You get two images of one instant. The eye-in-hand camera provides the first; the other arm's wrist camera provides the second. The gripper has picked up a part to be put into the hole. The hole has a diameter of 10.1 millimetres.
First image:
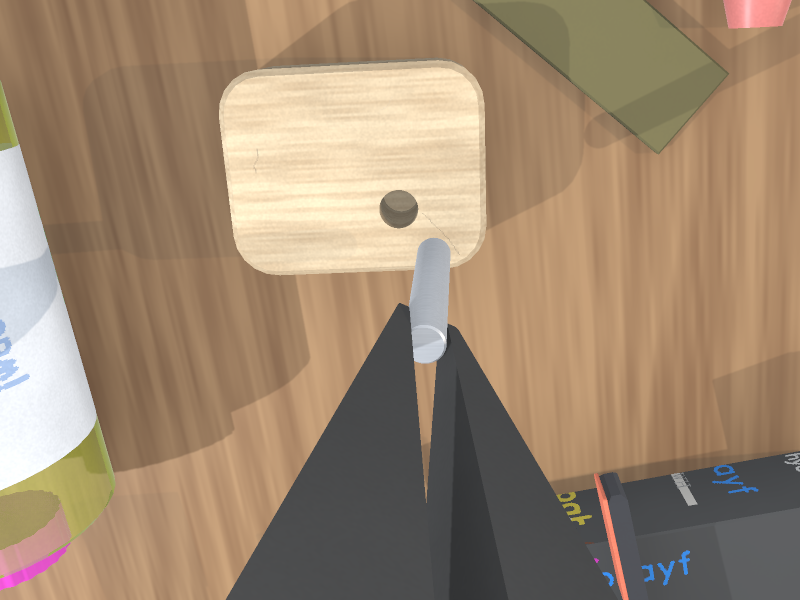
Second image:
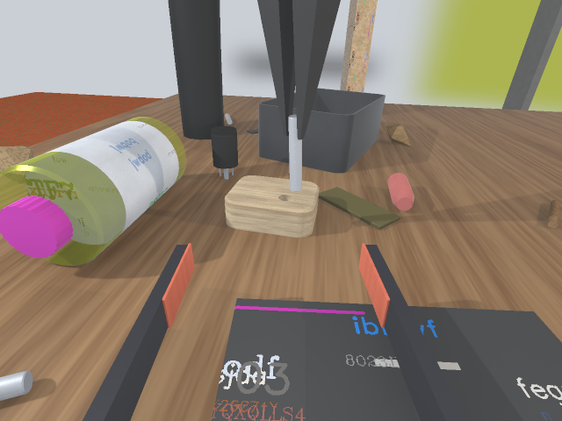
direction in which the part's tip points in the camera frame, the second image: [0.04, 0.84, 0.54]
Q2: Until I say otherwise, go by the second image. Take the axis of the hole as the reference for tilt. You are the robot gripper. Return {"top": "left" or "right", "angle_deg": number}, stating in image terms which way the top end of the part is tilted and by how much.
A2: {"top": "left", "angle_deg": 3}
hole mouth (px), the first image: (398, 209)
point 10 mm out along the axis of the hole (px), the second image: (285, 185)
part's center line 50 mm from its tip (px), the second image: (295, 116)
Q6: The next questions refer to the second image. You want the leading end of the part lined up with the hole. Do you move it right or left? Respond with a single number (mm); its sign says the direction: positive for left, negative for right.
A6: 7.2
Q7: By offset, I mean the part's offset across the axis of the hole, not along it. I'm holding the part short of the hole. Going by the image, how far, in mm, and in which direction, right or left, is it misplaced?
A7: 7.2 mm, right
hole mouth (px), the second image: (285, 197)
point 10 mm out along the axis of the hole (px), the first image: (397, 218)
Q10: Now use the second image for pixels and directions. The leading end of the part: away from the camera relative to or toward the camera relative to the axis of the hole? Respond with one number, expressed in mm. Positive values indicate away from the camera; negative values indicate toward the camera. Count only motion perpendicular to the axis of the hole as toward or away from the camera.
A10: -10.0
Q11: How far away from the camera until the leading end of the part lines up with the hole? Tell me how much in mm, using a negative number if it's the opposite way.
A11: 10.0
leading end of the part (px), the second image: (295, 189)
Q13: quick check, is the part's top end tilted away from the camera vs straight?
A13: no
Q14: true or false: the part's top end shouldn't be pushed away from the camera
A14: false
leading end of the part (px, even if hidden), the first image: (434, 252)
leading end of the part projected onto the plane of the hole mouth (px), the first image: (433, 240)
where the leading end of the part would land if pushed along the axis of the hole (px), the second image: (294, 204)
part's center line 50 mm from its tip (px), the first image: (424, 345)
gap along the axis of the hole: 11.8 mm
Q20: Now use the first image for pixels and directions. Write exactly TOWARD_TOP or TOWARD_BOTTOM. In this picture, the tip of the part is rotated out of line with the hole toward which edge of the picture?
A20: TOWARD_TOP
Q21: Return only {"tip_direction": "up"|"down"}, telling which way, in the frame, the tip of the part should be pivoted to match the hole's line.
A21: {"tip_direction": "down"}
